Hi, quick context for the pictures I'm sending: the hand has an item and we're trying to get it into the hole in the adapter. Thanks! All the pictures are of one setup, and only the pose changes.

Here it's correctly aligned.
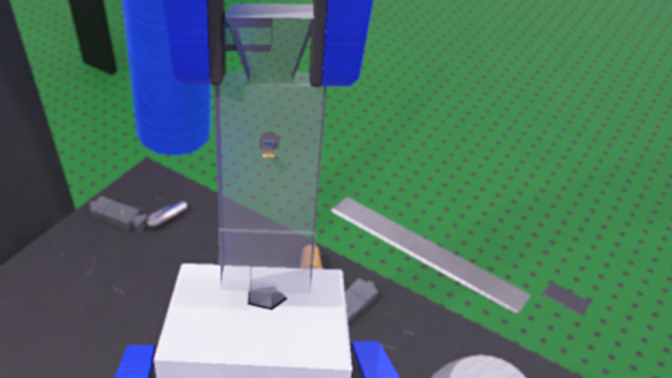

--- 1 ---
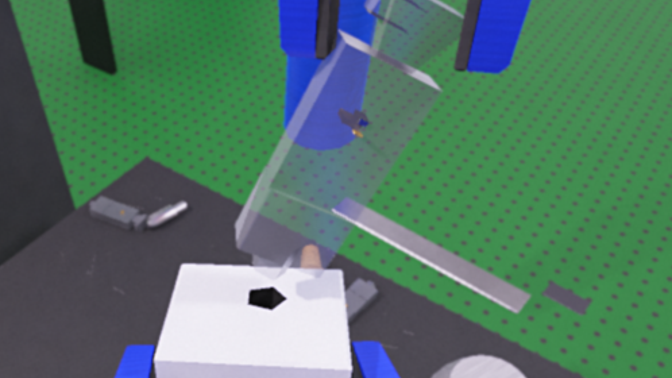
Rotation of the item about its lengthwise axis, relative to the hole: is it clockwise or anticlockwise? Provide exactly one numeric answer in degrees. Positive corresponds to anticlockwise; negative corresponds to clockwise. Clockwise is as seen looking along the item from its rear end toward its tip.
7
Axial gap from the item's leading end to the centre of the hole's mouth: 7.6 mm

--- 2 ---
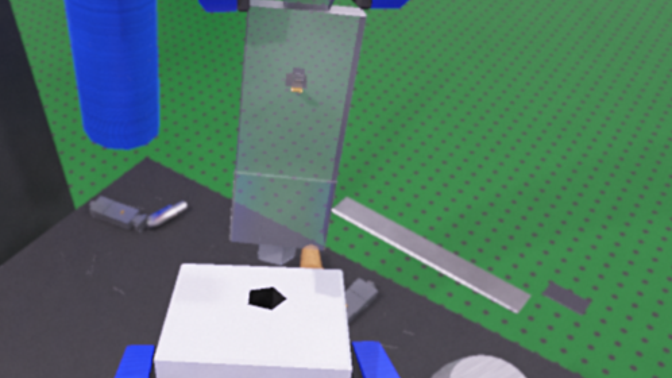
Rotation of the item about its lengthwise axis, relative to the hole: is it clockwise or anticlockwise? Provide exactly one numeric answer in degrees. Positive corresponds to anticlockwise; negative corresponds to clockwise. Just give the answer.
1
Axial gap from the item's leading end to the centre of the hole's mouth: 11.4 mm

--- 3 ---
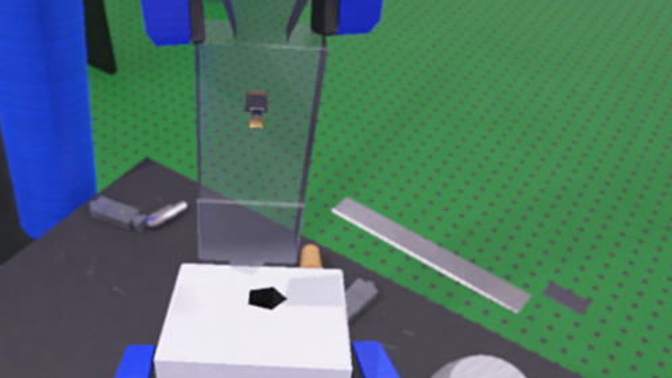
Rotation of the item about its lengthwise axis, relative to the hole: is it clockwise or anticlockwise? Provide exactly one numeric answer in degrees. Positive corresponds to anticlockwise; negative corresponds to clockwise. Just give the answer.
3
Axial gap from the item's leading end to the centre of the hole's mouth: 11.3 mm

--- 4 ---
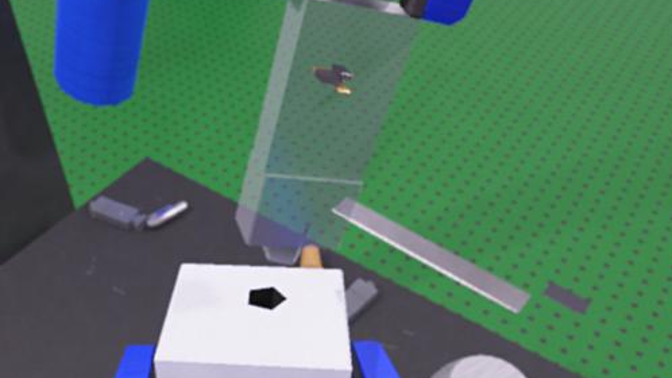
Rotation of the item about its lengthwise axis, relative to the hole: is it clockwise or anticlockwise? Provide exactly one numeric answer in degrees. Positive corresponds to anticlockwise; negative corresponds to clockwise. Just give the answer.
18
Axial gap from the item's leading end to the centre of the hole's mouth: 14.3 mm

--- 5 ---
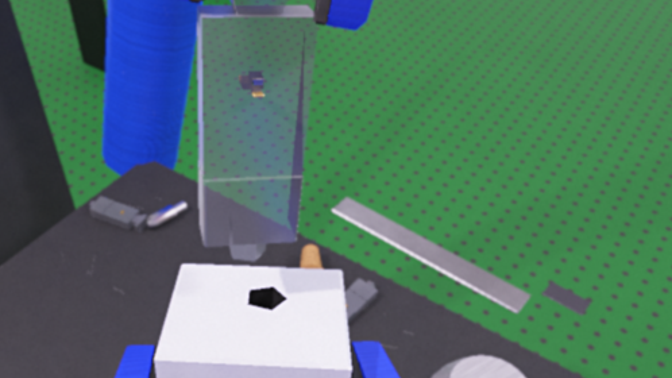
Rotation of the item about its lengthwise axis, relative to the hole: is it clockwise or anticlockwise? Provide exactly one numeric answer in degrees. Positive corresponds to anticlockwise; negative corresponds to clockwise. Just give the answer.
13
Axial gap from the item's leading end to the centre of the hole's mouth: 10.8 mm

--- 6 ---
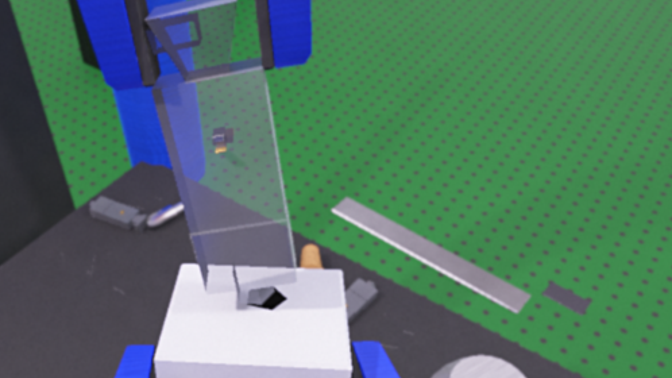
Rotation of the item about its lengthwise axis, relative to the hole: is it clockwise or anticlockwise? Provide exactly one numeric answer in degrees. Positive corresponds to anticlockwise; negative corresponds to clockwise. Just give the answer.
3
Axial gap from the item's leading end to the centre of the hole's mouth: 2.3 mm

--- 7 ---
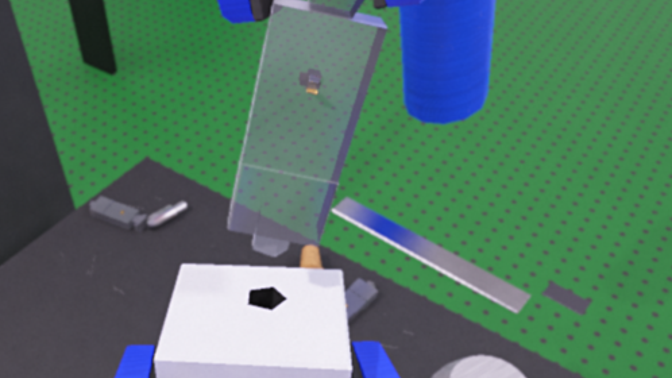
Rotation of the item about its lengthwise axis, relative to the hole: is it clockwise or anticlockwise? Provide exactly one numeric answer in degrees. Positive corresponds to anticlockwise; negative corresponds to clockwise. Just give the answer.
2
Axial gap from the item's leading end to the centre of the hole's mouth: 11.1 mm
